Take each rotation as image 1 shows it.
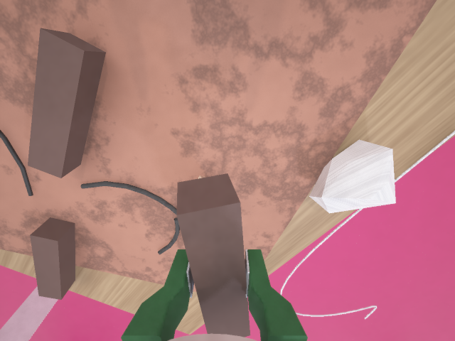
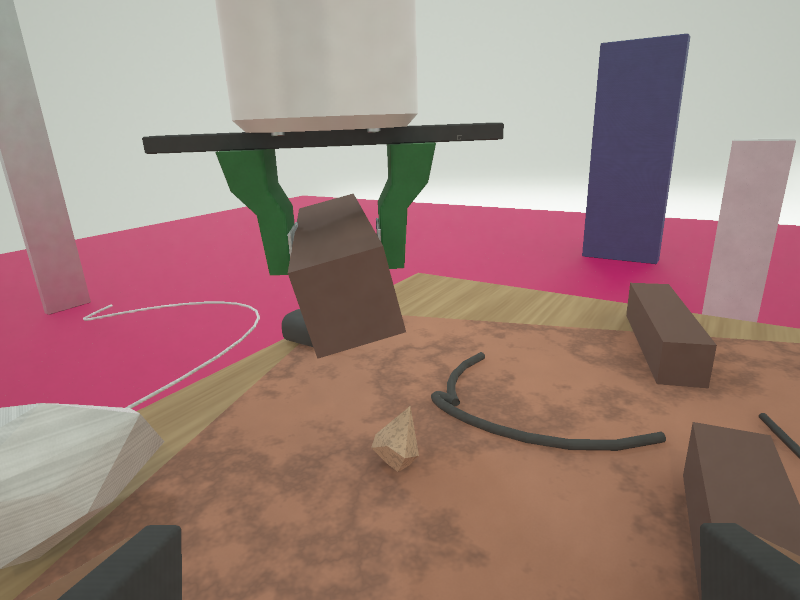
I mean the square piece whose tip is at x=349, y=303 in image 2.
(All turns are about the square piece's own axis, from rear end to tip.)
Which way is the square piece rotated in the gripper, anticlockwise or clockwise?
anticlockwise

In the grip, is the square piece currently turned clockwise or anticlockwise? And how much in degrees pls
anticlockwise, 12.1°

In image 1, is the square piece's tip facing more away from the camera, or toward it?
toward
